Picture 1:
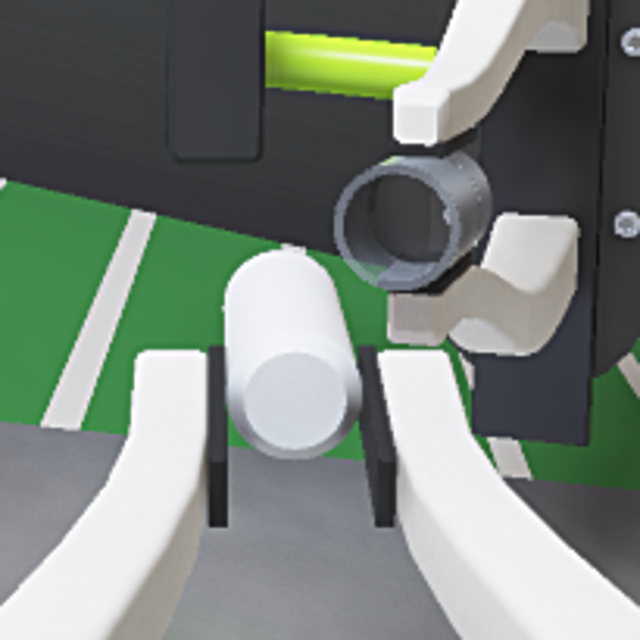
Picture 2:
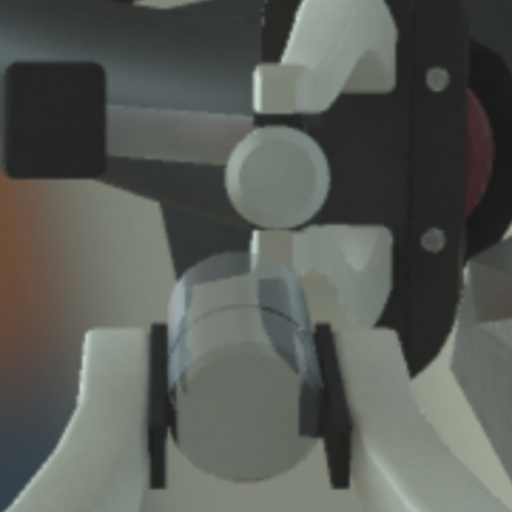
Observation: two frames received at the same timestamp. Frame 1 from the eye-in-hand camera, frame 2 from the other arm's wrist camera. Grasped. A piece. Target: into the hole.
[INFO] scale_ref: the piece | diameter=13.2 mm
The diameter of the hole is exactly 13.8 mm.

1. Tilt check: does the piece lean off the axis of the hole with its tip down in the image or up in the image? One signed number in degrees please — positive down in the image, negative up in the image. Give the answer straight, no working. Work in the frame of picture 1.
-3
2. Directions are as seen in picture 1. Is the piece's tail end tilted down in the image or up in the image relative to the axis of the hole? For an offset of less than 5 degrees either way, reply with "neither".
neither
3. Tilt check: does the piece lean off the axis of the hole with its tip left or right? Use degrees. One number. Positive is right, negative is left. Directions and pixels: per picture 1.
-18
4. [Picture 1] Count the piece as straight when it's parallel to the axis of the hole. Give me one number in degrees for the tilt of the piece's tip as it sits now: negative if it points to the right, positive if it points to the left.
+18°
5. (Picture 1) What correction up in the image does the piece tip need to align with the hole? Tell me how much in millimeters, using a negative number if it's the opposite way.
5.8
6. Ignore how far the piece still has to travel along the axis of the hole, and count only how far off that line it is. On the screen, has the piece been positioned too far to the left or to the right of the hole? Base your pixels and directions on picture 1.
It has been positioned too far to the left.
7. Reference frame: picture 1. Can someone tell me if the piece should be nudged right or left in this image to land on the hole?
It should be nudged right.
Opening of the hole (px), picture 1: (396, 227)
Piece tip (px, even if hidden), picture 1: (280, 302)
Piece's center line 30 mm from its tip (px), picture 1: (291, 378)
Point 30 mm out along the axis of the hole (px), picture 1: (336, 268)
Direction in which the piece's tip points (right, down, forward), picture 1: [0.03, -0.22, 0.98]
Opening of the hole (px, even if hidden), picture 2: (237, 316)
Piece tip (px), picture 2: (277, 178)
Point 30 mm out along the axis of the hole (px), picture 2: (229, 219)
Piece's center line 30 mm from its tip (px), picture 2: (274, 172)
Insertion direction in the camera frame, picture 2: [0.00, 0.38, -0.93]
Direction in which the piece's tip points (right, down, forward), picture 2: [-0.05, 0.06, -1.00]
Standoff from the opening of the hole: 23.2 mm
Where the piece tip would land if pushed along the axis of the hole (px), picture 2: (290, 249)
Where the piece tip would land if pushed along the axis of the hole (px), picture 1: (331, 268)
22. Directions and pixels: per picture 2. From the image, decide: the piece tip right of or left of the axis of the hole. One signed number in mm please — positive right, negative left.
6.9
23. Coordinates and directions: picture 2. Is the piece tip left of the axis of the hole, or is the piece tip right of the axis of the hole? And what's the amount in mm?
Right, 6.9 mm
